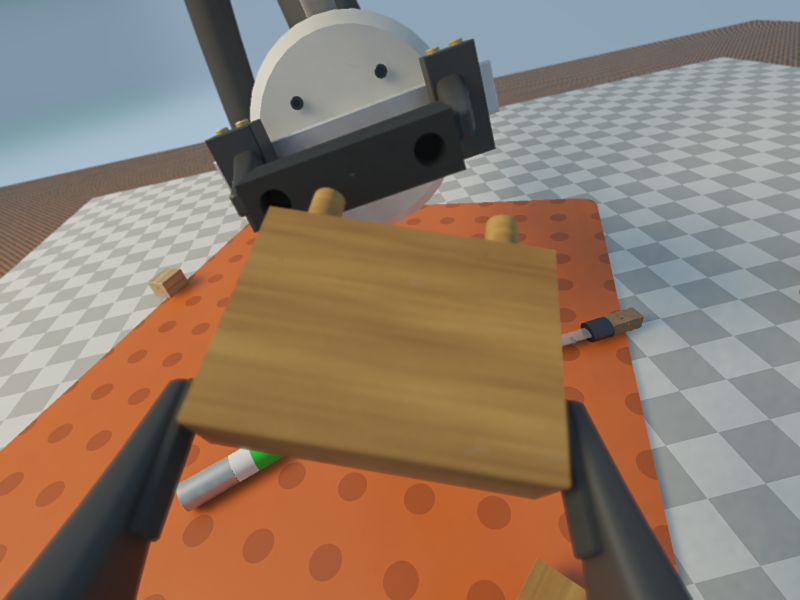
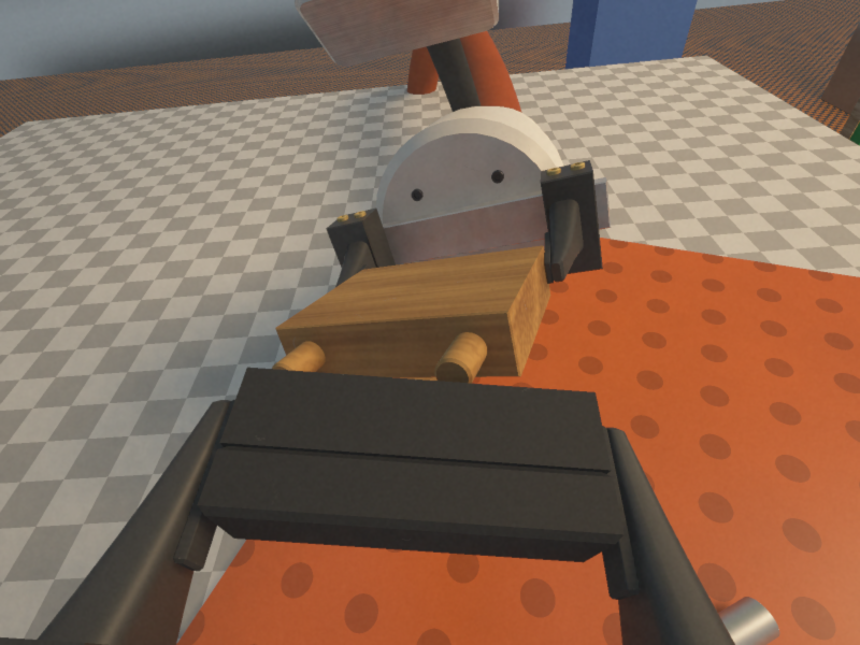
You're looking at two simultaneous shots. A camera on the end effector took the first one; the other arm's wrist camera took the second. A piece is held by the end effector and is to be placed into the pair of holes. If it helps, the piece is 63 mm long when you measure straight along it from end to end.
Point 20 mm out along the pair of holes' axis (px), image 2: (426, 319)
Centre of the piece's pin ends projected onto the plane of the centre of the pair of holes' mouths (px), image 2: (351, 422)
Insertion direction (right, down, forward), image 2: [-0.05, 0.79, -0.62]
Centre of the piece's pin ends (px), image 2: (359, 377)
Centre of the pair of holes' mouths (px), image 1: (351, 178)
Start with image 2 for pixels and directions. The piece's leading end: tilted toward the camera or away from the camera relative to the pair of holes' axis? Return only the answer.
Toward
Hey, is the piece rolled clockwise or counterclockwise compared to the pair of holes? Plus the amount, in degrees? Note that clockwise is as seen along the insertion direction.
Clockwise, 23°
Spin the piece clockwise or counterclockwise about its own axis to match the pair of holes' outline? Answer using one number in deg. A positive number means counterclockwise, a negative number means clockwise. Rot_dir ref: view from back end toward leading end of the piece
23
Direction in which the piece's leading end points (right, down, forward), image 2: [-0.36, 0.42, -0.83]
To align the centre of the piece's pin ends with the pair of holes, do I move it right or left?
Right
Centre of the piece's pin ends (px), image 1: (415, 211)
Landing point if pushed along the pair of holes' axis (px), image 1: (412, 199)
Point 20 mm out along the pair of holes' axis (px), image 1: (347, 199)
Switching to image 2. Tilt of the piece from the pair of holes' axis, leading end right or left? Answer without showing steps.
Left
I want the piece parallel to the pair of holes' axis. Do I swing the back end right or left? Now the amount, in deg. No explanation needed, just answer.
Left, 22°
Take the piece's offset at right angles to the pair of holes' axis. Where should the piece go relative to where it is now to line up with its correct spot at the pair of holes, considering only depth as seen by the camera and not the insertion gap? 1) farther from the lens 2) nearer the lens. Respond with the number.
2
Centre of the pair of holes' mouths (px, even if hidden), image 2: (420, 401)
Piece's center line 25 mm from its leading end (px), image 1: (401, 290)
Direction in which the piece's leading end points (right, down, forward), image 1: [0.15, -0.84, 0.53]
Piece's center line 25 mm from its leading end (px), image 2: (405, 329)
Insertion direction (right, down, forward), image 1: [-0.06, -0.50, 0.86]
